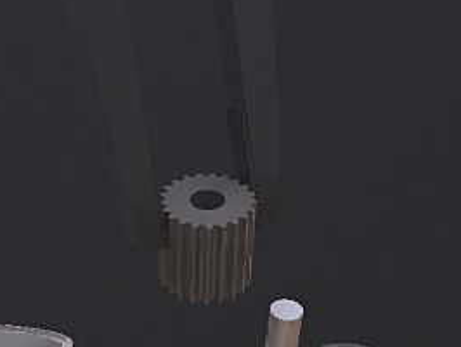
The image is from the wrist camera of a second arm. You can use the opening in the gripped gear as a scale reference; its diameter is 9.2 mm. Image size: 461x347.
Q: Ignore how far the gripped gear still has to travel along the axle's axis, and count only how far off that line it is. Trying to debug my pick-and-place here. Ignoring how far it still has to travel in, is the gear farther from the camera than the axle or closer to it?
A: Farther

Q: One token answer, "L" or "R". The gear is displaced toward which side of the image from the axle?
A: L

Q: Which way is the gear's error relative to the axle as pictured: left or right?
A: Left

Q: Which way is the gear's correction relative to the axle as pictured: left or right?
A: Right

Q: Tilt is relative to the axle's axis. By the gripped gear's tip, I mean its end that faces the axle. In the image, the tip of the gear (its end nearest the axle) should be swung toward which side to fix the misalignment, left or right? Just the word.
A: left

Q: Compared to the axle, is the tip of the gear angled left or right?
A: Right.

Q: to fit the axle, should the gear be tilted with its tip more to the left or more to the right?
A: left
